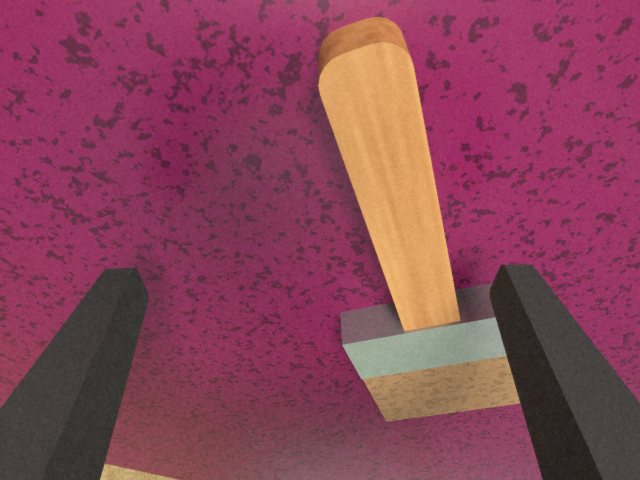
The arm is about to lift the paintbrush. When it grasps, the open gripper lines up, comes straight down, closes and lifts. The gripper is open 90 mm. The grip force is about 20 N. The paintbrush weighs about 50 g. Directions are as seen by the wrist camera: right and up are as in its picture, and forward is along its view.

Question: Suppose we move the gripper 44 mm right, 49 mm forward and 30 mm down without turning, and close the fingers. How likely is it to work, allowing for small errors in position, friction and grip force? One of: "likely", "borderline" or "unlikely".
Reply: likely
